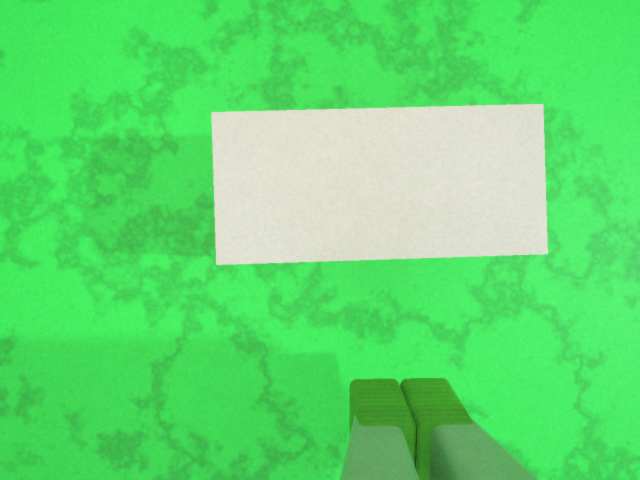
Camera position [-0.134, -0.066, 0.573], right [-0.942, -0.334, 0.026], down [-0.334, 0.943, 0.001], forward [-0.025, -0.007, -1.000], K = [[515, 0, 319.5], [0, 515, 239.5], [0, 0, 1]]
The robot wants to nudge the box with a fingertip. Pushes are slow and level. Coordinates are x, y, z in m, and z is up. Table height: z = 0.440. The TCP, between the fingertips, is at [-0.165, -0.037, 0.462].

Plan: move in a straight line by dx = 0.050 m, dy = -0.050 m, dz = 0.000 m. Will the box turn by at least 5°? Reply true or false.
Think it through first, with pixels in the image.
The push goes from [398, 412] to [259, 115].
In the image, it goes mostly up.
The center of mass is at [368, 192].
The push's line passes left of the center of mass.
Pushing up, left of the center of mass, turns it clockwise.
Answer: true
